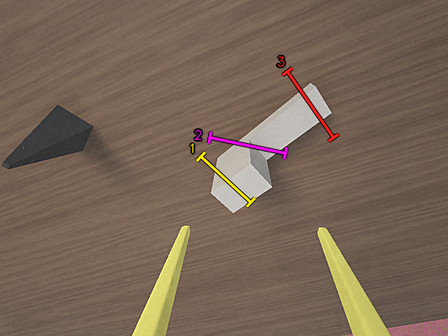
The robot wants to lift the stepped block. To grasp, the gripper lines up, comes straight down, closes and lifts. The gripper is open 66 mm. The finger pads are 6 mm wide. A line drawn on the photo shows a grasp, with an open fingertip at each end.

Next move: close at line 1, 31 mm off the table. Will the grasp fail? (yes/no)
no
